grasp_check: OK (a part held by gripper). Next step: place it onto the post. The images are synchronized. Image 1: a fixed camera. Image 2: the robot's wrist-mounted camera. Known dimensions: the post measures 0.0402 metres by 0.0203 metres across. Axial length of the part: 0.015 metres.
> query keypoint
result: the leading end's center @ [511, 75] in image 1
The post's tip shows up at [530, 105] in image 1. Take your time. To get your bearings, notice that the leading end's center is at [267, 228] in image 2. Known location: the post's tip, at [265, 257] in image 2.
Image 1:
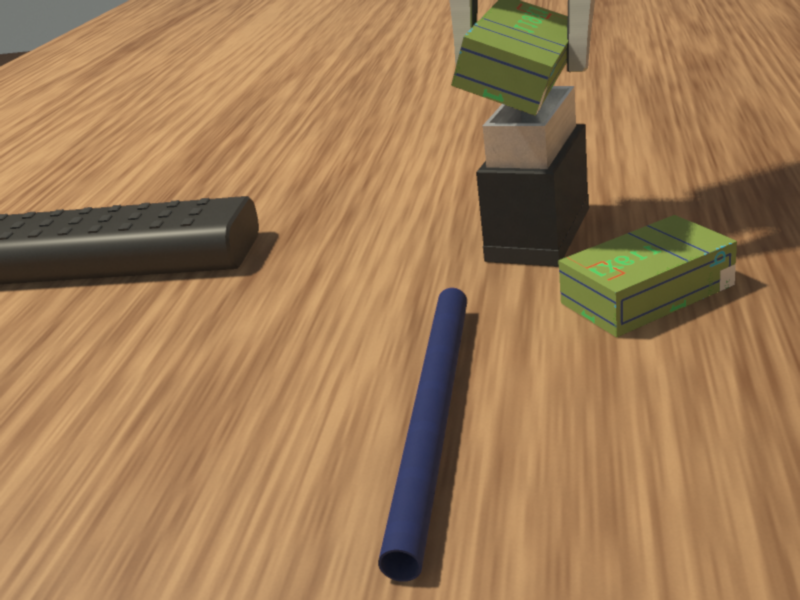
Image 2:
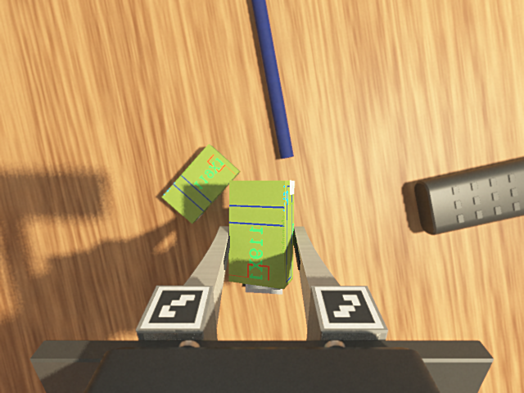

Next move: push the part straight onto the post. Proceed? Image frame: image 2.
No. Tilt the part's rear end 21.2° to the right, pivoting on its leading end. Twist it 3.1° clockwise, as seen from its rear end. Shift the part 0.8 mm to the left and 18.7 mm toward the bottom of the picture. Then push it straight on.
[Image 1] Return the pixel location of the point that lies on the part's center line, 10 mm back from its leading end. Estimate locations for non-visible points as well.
[520, 44]
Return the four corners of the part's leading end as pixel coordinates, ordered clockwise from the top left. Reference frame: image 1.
[490, 39], [565, 65], [535, 116], [450, 86]
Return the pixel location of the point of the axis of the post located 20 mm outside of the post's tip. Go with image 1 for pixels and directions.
[526, 44]
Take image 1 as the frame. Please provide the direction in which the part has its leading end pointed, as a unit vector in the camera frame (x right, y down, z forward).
[-0.21, 0.77, 0.60]
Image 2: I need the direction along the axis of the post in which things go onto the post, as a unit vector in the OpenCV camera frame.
[0.00, -0.07, 1.00]
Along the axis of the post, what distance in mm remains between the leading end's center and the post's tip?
15.8 mm
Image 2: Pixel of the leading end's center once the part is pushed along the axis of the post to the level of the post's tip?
[267, 223]
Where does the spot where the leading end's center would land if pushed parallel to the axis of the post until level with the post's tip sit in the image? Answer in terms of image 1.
[515, 124]
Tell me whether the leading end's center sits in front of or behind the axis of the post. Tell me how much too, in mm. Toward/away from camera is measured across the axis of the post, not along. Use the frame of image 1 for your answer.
18.0 mm in front
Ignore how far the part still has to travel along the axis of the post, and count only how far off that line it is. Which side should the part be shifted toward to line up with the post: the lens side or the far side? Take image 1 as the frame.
the far side
